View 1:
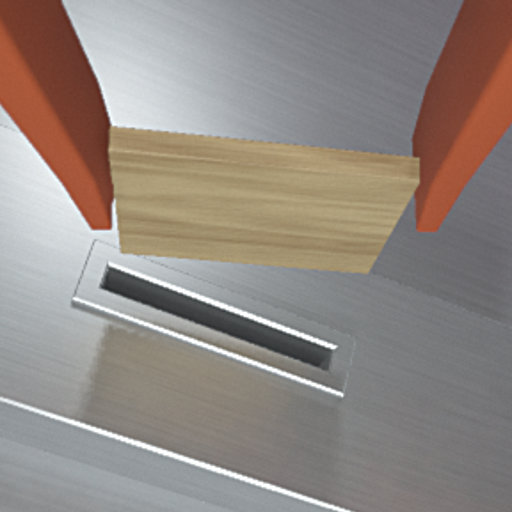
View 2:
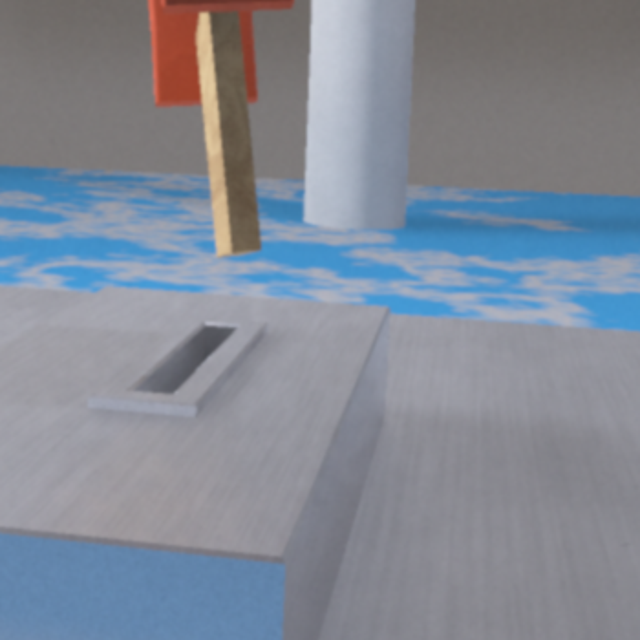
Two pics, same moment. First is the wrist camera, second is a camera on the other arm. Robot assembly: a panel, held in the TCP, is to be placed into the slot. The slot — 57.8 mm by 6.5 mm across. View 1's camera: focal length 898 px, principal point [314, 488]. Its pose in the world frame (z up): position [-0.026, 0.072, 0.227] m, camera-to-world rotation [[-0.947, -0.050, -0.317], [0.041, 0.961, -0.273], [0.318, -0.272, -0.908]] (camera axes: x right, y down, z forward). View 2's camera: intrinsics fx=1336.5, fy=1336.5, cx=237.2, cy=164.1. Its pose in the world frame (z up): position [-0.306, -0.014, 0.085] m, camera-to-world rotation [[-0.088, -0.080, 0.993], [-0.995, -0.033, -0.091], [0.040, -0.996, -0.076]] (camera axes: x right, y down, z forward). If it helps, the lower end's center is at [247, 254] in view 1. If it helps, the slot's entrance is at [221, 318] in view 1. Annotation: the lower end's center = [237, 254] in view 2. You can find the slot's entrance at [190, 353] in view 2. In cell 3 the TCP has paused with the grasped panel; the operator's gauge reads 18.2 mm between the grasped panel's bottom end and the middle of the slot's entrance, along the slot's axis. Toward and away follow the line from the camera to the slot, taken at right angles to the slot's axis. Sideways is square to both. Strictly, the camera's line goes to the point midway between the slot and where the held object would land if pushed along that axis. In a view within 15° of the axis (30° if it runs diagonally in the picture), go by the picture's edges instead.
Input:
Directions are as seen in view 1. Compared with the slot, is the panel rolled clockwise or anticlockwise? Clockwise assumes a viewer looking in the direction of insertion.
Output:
anticlockwise

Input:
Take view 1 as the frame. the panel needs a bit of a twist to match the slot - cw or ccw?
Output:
cw

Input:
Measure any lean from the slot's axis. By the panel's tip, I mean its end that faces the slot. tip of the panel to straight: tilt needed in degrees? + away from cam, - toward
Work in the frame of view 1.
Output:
-10°

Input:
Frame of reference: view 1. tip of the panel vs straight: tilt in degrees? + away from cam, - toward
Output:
+10°

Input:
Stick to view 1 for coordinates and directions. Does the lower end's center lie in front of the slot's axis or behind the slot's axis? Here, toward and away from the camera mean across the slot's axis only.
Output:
behind

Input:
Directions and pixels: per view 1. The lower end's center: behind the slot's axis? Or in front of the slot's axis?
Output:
behind

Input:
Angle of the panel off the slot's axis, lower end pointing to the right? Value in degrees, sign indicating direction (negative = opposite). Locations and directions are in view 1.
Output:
6
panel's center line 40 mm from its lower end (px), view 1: [266, 165]
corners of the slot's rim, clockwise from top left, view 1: [109, 264], [334, 347], [328, 370], [101, 287]
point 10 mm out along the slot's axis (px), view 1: [231, 299]
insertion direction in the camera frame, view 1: [-0.32, 0.27, 0.91]
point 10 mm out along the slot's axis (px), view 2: [192, 297]
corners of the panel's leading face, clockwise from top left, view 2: [217, 257], [231, 253], [262, 250], [241, 255]
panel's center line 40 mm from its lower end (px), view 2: [215, 30]
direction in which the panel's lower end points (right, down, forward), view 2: [0.10, 0.99, -0.08]
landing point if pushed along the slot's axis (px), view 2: [232, 356]
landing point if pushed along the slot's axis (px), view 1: [228, 292]

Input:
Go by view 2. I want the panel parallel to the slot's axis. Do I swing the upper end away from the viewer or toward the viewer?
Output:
toward
